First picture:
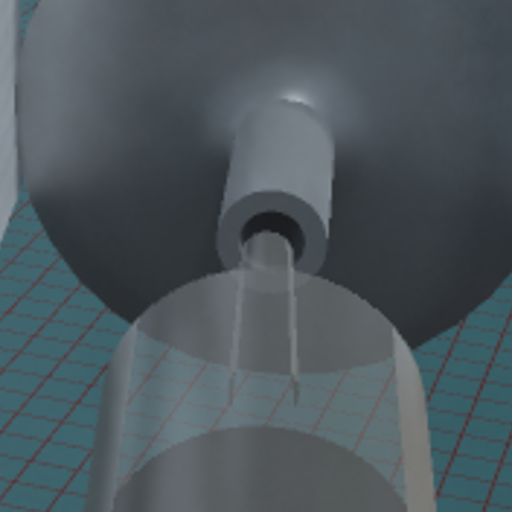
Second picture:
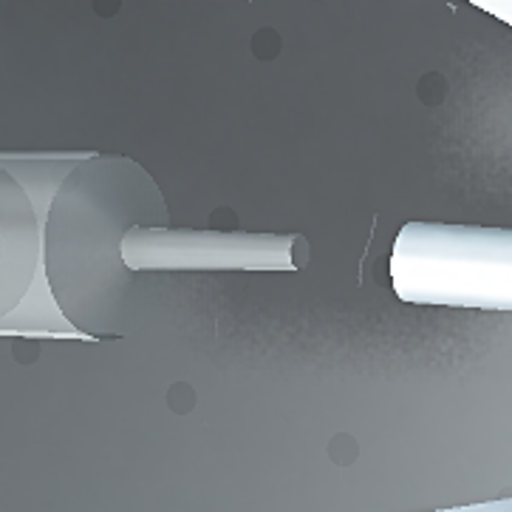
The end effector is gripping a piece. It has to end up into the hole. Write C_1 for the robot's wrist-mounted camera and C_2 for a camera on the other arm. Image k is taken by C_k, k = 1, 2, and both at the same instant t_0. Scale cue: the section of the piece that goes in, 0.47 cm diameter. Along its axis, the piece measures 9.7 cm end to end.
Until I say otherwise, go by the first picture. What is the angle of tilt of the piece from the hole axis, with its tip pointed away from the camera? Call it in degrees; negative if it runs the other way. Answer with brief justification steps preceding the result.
Tip at [267, 254]
30 mm back along its center line: [261, 463]
If it were straight, that would be at [241, 441]
The difference has a component of 19.9 px farther from the camera
At about 14.58 px/mm, that's 19.9 / 14.58 = 1.4 mm
Its back end leans asin(1.4 / 30) = 3° that way, so its tip points closer to the camera
=> -3

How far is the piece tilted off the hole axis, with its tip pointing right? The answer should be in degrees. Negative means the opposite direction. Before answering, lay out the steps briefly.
Tip at [267, 254]
30 mm back along its center line: [261, 463]
If it were straight, that would be at [241, 441]
The difference has a component of 22.5 px right
At about 16.28 px/mm, that's 22.5 / 16.28 = 1.4 mm
Its back end leans asin(1.4 / 30) = 3° that way, so its tip points left
=> -3

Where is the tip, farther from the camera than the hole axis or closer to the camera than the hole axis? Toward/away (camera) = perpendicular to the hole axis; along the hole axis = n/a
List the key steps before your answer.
The first picture: tip at [267, 254], hole at [271, 242]
The second picture: tip at [300, 252], hole at [410, 261]
Let g be the gap along the axis, d the offset away from the first picture's camera, and s the offset to the right in the first picture
s ≈ -0.2 mm
In the first picture it looks 0.9 mm out along the axis: 0.38 g + 0.92 d = 0.9
In the second picture it looks 11.6 mm out along the axis: 0.9 g - 0.44 d - 0.03 s = 11.6
Solving: g = 11.1 mm, d = -3.6 mm
=> Closer
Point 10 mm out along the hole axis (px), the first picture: [265, 293]
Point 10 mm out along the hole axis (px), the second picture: [327, 255]
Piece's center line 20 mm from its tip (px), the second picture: [141, 247]
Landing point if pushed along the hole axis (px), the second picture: [395, 260]
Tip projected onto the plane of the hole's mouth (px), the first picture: [274, 199]
